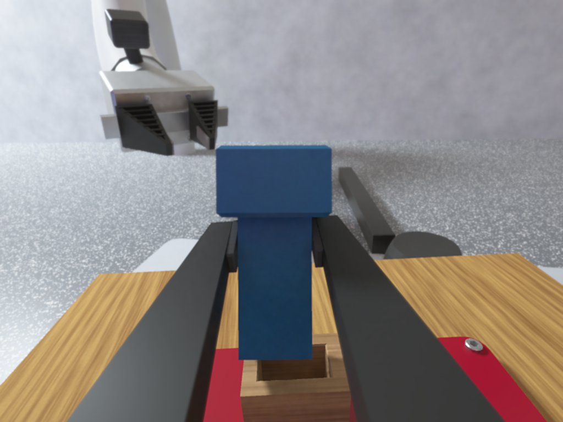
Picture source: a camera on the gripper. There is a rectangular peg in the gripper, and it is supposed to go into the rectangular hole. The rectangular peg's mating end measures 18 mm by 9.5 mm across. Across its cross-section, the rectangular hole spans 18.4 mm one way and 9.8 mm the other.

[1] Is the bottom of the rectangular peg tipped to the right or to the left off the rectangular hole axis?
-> Left
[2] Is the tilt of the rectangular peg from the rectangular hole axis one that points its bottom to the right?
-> No
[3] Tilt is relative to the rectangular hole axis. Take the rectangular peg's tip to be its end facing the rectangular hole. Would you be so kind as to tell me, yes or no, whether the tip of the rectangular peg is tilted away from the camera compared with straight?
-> No
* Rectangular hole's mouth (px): [293, 361]
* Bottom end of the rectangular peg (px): [275, 350]
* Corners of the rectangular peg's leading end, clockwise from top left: [242, 343], [308, 342], [312, 359], [238, 360]
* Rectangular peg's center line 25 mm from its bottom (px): [275, 254]
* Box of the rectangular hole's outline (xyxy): [257, 344, 331, 380]
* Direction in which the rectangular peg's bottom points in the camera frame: [0.01, 1.00, 0.00]
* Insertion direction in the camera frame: [0.04, 0.91, 0.40]
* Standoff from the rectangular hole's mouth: 4 mm
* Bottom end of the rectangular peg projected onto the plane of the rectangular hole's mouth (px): [276, 362]
